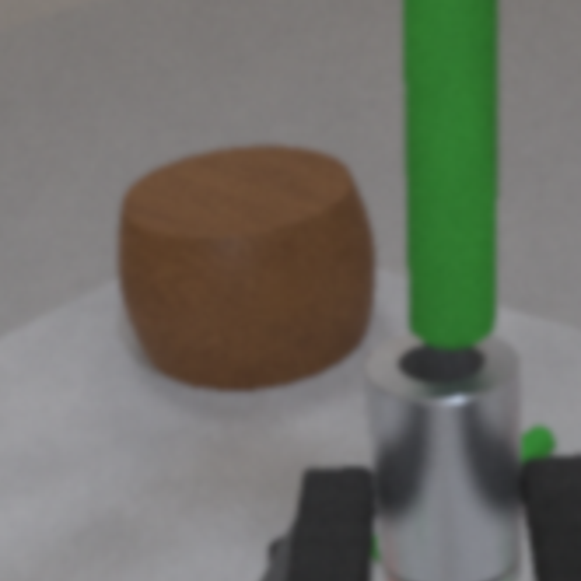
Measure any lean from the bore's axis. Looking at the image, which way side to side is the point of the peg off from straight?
Left

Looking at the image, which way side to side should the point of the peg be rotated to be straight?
Right

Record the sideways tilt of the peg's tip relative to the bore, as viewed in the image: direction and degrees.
Left, 2°

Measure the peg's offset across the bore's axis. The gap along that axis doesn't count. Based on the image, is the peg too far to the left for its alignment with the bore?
No

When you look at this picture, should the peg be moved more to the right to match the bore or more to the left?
left
